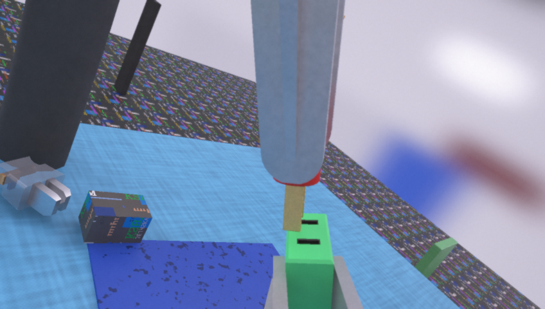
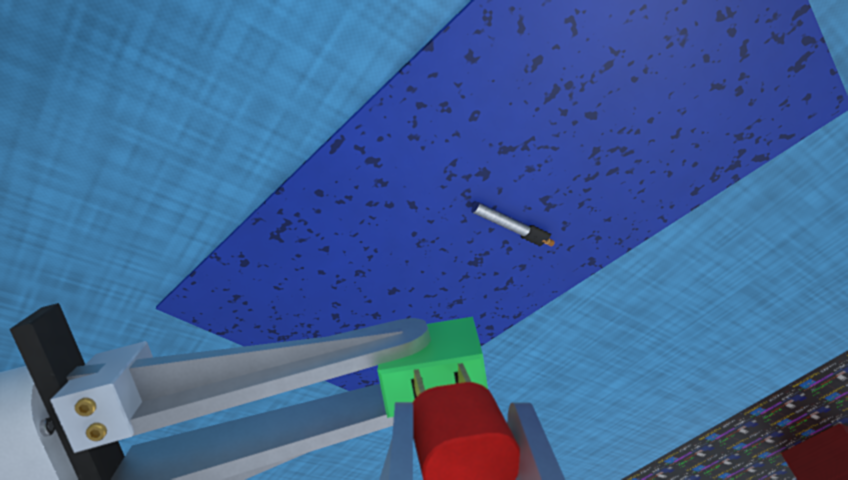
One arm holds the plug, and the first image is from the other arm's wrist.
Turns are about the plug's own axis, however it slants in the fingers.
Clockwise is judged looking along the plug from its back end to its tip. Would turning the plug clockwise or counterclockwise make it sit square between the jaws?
clockwise

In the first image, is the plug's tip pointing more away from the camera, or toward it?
away
